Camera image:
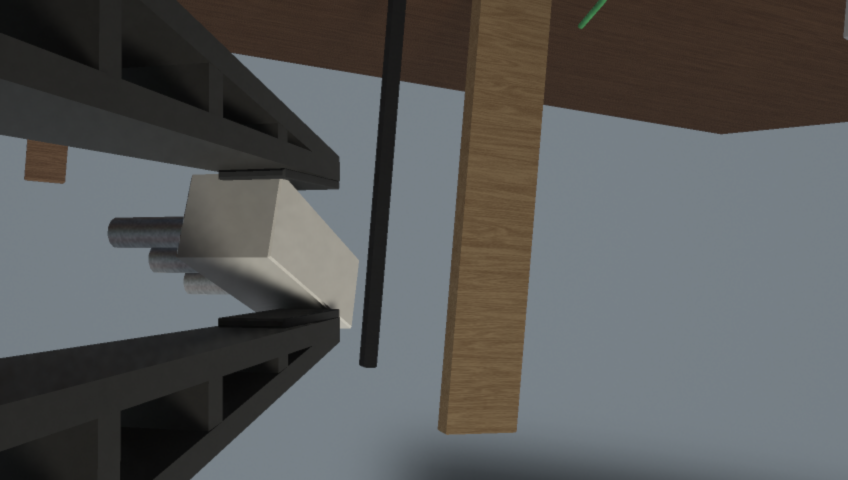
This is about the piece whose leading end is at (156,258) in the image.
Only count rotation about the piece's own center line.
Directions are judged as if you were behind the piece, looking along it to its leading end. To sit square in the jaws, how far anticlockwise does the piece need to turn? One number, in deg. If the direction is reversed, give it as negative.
+20
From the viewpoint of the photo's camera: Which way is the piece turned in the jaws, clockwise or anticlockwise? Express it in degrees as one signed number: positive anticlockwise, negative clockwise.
-20
